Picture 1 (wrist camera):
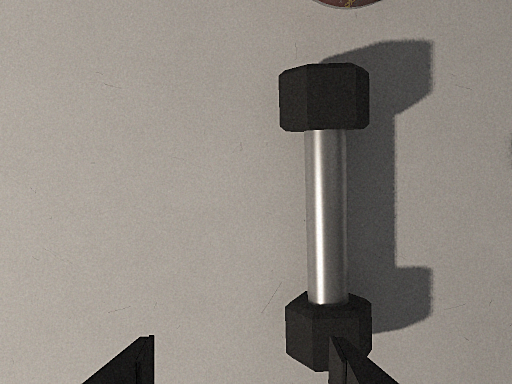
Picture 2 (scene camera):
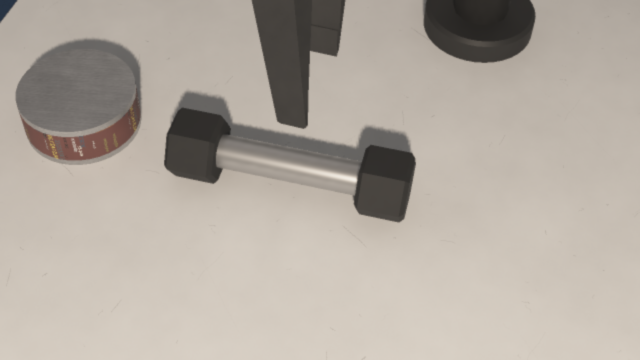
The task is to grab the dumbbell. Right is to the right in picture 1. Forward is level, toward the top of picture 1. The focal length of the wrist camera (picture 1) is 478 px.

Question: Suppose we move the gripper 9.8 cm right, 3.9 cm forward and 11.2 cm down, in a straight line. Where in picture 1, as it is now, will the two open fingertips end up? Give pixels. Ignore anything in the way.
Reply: (372, 196) and (472, 197)

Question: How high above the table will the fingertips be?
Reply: 3.9 cm

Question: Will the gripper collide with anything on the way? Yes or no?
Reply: No

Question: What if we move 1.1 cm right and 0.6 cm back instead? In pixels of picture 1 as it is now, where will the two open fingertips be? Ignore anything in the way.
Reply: (191, 375) and (363, 375)

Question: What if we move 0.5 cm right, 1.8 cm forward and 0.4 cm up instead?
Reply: (166, 305) and (346, 306)
